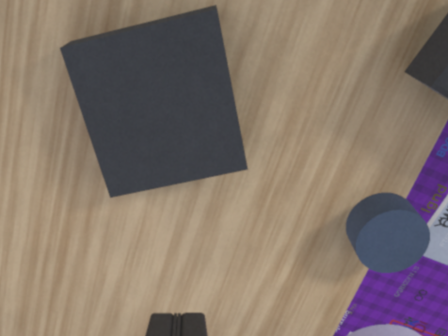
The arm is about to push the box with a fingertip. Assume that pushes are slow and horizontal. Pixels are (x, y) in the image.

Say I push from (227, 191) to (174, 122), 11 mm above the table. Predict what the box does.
It slides along with almost no turn.

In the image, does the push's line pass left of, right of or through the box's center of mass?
Through it

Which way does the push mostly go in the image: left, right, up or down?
up
